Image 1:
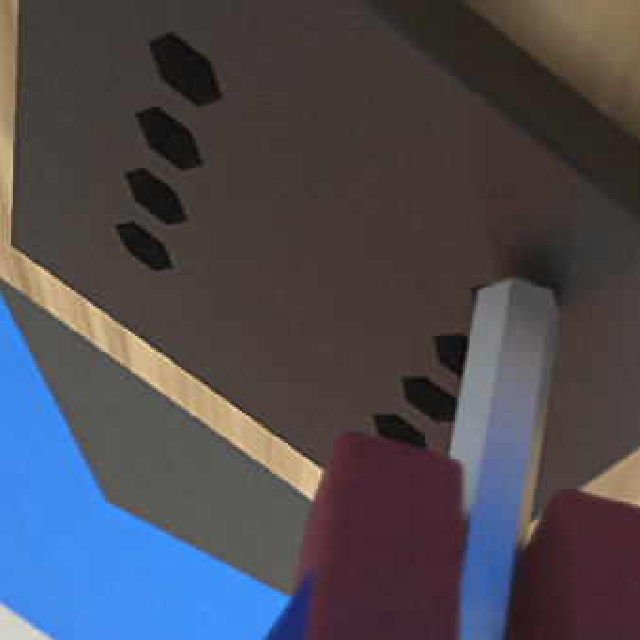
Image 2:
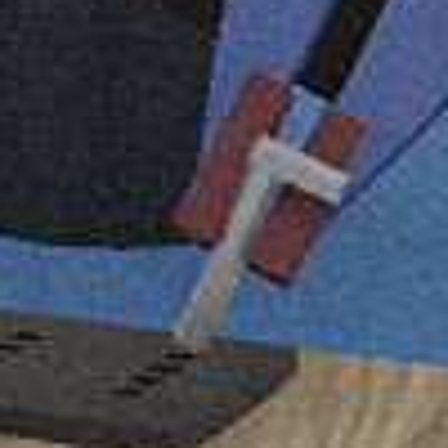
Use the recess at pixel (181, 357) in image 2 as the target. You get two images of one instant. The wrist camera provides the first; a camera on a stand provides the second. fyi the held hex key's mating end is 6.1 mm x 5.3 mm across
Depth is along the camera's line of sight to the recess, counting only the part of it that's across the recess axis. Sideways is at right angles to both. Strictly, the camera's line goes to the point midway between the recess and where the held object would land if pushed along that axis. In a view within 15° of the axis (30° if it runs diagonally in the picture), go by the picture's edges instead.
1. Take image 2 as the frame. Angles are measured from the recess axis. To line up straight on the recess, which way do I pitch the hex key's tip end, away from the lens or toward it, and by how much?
Toward the lens, 7°
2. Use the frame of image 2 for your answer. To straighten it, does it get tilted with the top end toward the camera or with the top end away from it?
Top away
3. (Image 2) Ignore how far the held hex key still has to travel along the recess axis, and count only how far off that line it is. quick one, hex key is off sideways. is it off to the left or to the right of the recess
to the right
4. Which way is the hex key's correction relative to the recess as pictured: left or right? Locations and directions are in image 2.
Left
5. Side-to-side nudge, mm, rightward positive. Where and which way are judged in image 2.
-1.2 mm
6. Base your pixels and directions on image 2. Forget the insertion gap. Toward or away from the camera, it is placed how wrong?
Too far away from the camera
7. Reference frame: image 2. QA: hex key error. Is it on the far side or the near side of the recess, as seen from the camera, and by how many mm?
Far side, 3.9 mm
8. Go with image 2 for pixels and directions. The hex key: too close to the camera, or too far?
Too far
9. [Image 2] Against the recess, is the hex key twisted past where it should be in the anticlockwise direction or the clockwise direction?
anticlockwise
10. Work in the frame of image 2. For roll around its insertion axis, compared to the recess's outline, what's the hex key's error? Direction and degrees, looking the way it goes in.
Counterclockwise 4°
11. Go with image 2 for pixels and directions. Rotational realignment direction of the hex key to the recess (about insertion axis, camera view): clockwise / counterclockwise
clockwise
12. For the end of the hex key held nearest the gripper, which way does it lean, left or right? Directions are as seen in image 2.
right
